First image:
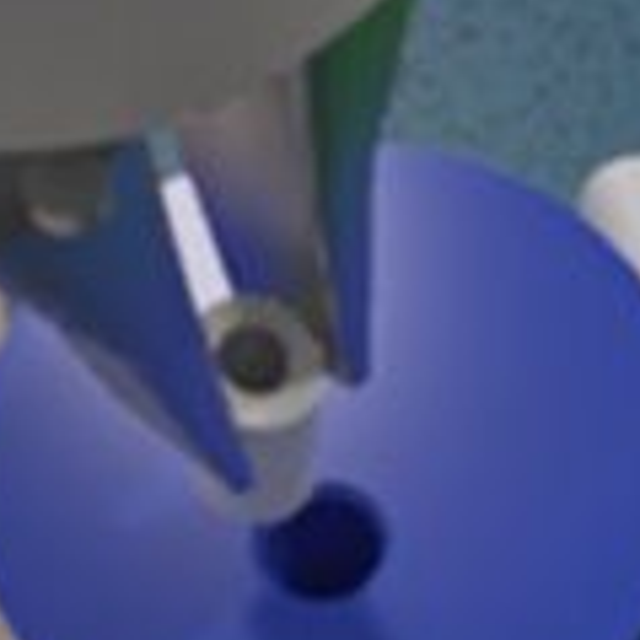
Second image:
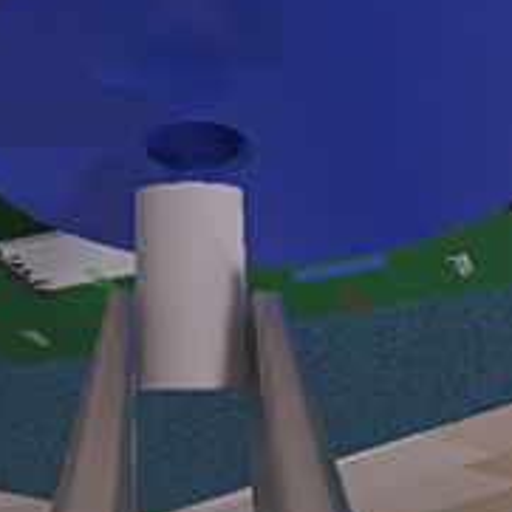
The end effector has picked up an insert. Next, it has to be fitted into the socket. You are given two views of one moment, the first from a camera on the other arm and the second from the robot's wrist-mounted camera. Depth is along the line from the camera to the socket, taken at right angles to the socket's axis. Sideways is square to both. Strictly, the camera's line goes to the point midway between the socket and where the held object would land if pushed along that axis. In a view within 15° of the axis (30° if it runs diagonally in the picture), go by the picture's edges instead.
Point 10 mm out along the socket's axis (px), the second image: [196, 231]
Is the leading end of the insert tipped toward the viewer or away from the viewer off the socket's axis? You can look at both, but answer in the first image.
Away
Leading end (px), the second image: [188, 192]
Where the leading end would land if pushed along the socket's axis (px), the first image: [272, 515]
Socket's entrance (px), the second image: [194, 153]
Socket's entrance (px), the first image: [320, 542]
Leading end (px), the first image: [252, 462]
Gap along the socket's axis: 8 mm
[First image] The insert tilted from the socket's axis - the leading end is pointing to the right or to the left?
Left
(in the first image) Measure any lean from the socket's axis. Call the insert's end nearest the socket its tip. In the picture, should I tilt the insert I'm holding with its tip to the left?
No
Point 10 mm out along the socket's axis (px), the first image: [298, 476]
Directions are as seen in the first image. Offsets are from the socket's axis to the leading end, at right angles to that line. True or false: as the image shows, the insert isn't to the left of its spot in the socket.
False
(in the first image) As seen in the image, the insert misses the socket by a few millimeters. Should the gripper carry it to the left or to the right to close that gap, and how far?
To the right, 4 mm
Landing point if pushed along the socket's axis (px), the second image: [186, 127]
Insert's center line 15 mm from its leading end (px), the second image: [191, 340]
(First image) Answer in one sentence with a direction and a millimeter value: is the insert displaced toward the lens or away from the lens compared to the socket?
It is displaced 4 mm away from the lens.
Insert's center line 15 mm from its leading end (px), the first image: [253, 386]
